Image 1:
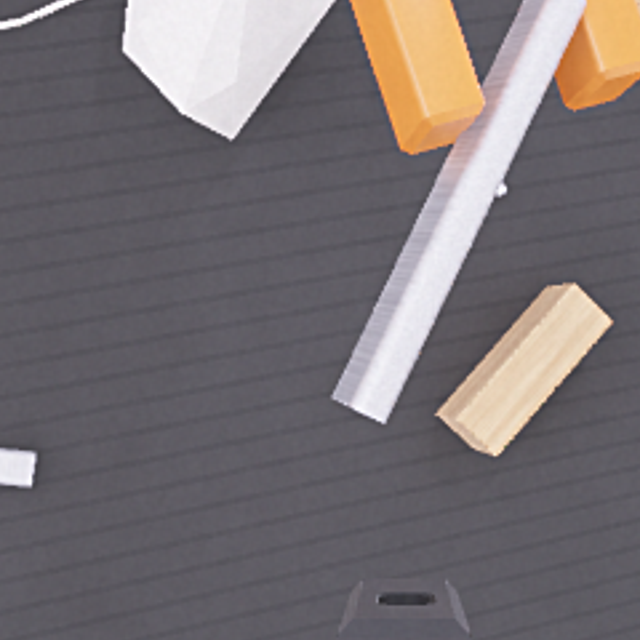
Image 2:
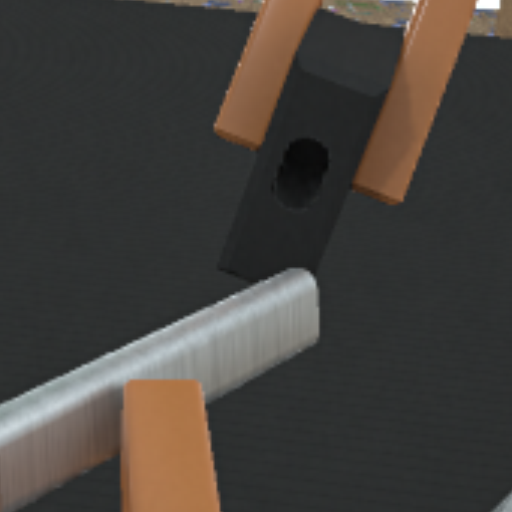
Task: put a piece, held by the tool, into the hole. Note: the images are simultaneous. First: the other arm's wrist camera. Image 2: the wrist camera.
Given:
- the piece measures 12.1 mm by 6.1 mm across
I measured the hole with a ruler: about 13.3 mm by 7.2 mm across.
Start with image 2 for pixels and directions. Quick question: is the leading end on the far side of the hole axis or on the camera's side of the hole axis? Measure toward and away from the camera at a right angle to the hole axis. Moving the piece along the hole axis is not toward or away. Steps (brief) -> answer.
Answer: Image 2: leading end at [301, 306], hole at [301, 174]
Image 1: leading end at [357, 410], hole at [405, 598]
Let g be the gap along the axis, d the offset away from image 2's camera, and s the offset to the right in image 2
s ≈ 6.9 mm
In image 2 it looks 18.3 mm out along the axis: 0.43 g + 0.9 d - 0.03 s = 18.3
In image 1 it looks 26.3 mm out along the axis: 0.99 g + 0.14 d = 26.3
Solving: g = 25.4 mm, d = 8.4 mm
Final answer: far side

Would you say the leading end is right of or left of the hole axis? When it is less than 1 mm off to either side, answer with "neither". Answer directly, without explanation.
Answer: right

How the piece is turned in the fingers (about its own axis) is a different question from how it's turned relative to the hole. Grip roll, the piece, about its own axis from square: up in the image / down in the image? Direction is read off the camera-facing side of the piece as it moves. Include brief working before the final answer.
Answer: Across its leading end, its midline runs from [298, 267] to [303, 345]
Square in the fingers, that would run from [303, 268] to [299, 344]
So it's rolled about 7° up in the image
Final answer: up

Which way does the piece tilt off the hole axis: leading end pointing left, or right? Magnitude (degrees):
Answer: right, 25°

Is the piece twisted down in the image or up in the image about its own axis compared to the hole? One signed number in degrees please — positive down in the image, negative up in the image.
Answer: -26

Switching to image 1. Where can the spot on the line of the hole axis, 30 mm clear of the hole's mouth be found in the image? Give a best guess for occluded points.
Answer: [407, 376]

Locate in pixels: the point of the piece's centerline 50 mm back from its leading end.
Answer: [508, 98]

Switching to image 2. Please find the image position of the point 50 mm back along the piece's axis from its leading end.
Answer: [76, 422]

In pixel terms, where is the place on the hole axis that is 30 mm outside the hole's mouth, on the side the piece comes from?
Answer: [268, 256]

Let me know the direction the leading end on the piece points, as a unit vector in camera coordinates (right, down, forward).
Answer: [0.66, -0.11, 0.74]

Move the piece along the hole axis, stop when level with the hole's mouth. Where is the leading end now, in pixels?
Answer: [324, 232]

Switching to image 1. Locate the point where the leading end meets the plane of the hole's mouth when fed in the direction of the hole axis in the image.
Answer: [355, 589]

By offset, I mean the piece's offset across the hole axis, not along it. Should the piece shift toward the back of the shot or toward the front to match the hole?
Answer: Toward the front

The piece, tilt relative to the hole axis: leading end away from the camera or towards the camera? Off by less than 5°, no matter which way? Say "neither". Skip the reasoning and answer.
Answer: neither
